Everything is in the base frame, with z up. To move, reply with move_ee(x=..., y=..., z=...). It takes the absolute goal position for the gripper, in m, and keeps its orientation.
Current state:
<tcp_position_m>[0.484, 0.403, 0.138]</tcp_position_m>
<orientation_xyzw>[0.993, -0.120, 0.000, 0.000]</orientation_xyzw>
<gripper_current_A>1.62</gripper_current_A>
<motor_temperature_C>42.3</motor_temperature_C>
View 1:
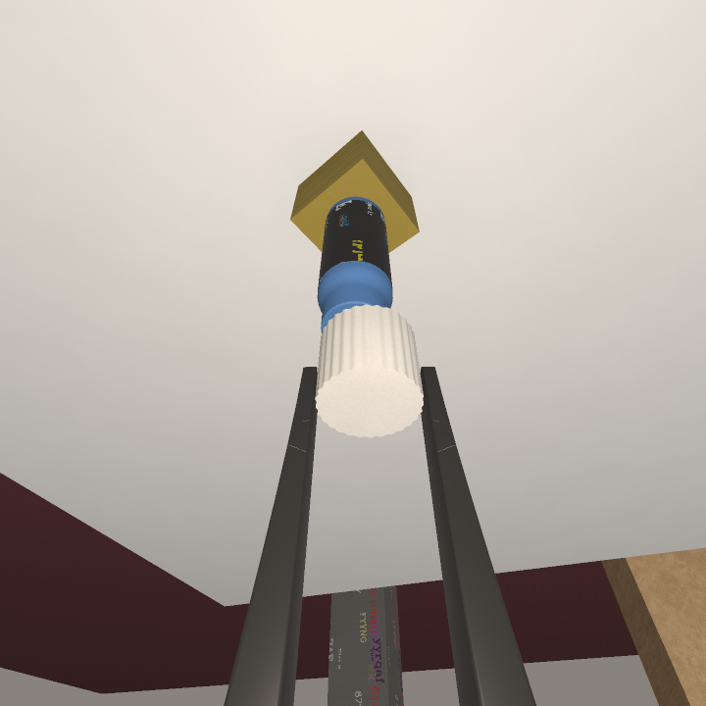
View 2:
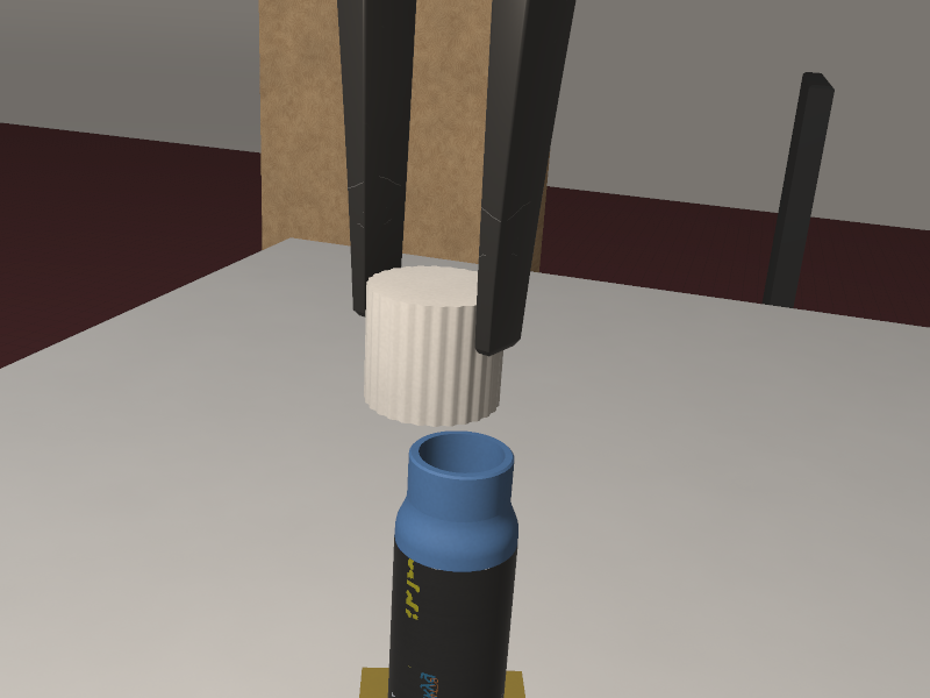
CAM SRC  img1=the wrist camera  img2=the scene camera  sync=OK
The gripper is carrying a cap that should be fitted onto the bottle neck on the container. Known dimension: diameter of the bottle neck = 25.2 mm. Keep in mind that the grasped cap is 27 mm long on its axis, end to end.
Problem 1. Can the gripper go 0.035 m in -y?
move_ee(x=0.484, y=0.368, z=0.138)
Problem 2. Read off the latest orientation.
[0.993, -0.120, 0.000, 0.000]
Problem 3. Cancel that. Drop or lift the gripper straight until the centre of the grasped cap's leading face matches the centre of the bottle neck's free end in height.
move_ee(x=0.484, y=0.403, z=0.123)
